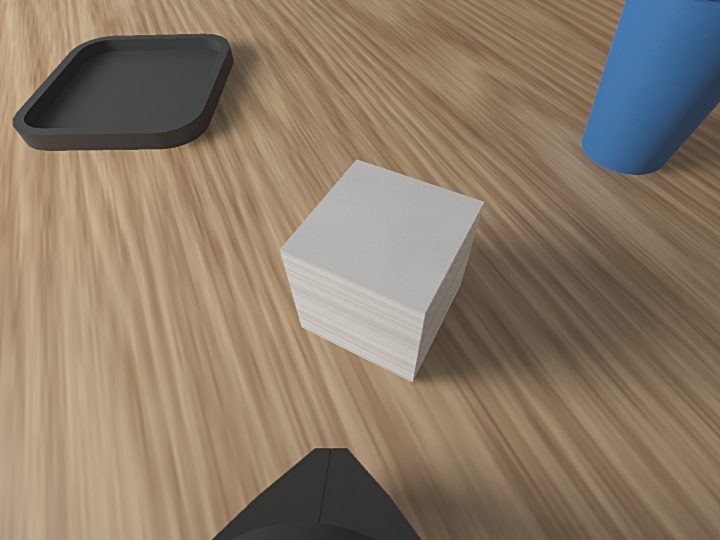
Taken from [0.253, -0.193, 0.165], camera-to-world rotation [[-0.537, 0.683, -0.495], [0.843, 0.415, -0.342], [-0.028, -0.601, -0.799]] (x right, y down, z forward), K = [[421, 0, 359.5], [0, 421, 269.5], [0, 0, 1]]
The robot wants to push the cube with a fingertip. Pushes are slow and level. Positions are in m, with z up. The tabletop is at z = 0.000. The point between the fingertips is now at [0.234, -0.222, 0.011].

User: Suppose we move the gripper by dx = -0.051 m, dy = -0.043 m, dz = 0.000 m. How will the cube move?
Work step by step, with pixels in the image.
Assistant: The push goes from [332, 468] to [317, 304].
In the image, it goes mostly up.
The center of mass is at [384, 270]. Projected to the push's height, it's at [383, 292].
The push's line passes left of the center of mass.
Pushing up, left of the center of mass, turns it clockwise.
Answer: It slides, and turns clockwise by about 20° (seen from above).

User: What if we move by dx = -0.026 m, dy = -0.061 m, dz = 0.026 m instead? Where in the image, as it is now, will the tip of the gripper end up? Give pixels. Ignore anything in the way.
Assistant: [231, 293]

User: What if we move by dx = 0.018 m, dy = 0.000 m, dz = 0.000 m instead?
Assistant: [299, 520]

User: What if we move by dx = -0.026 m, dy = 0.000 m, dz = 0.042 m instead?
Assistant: [371, 352]
